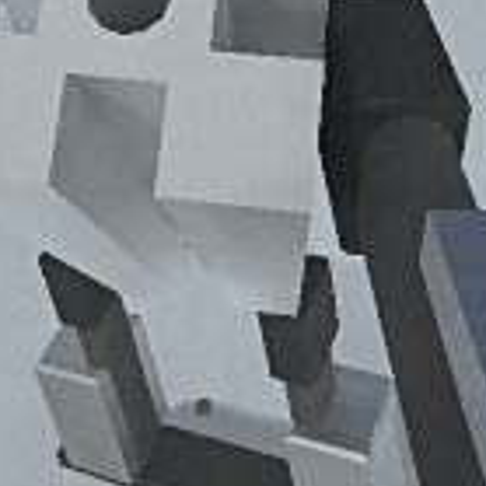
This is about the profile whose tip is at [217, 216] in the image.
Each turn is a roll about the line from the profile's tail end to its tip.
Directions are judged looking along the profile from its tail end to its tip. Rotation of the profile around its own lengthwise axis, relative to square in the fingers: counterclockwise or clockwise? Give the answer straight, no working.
Clockwise
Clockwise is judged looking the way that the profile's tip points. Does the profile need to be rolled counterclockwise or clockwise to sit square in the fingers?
Counterclockwise
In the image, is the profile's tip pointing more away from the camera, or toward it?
Away
